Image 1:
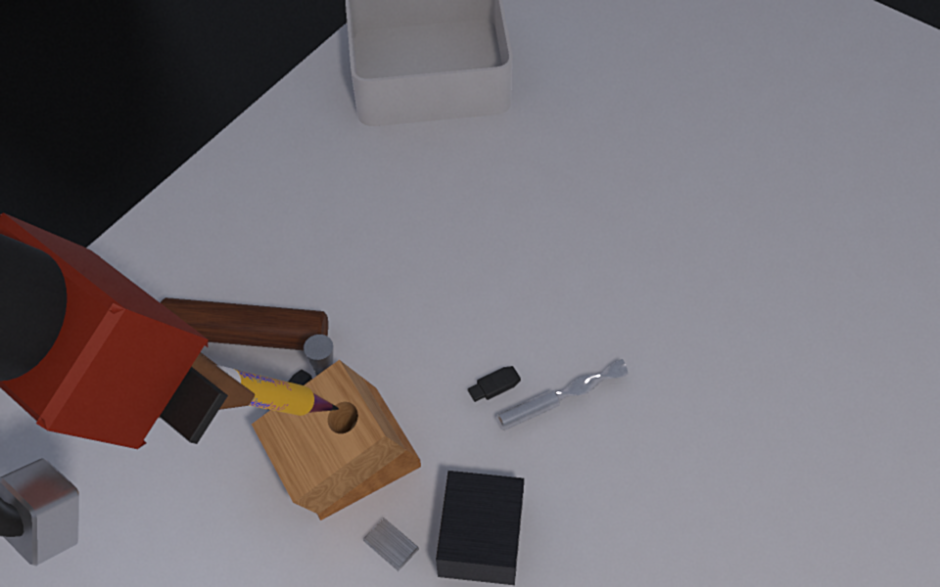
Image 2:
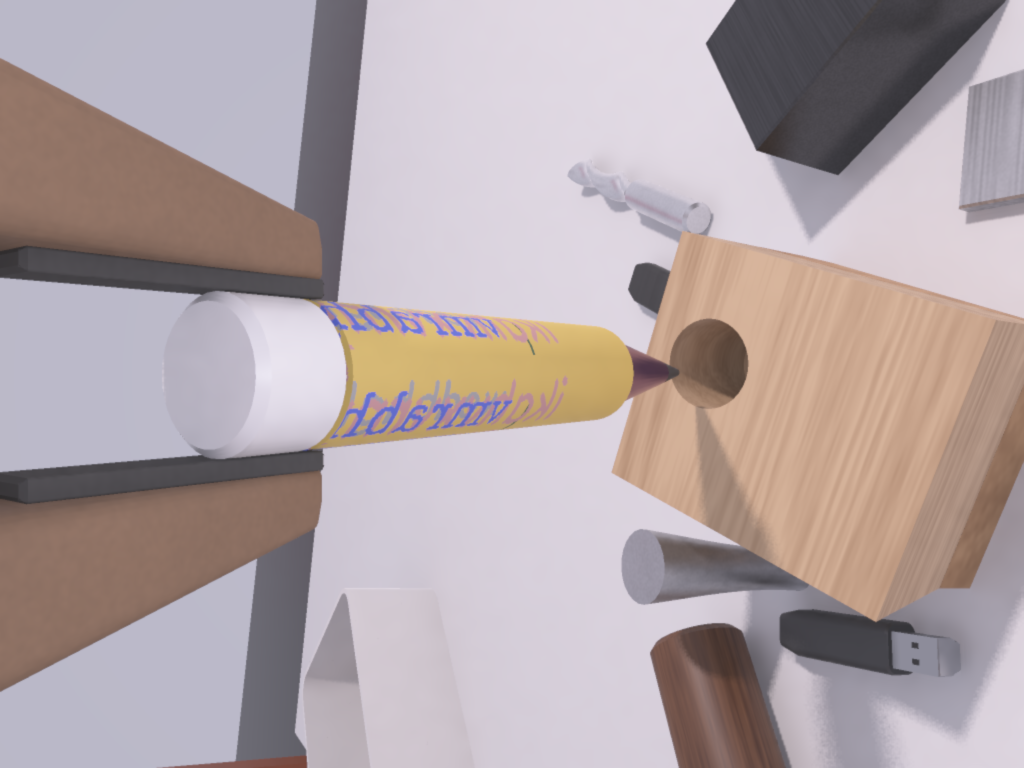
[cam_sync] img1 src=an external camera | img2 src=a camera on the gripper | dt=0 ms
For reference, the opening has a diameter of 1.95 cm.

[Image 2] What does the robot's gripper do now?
Tilt the gripped marker's rear end 11.2 degrees farther from the camera, pivoting on its leading end. Move the gripped marker 0.19 cm up in the image and 0.26 cm closer to the camera. Then guide it straight in.
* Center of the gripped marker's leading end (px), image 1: x=337, y=408
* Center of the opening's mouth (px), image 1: x=342, y=417
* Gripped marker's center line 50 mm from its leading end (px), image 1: x=289, y=398
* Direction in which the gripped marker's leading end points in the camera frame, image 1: [0.42, 0.21, 0.88]
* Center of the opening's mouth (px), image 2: x=707, y=363
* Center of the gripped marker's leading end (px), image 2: x=675, y=372
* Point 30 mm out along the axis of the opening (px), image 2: x=622, y=362
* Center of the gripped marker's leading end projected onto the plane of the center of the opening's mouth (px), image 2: x=697, y=372
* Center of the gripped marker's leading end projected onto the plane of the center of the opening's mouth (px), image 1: x=343, y=412
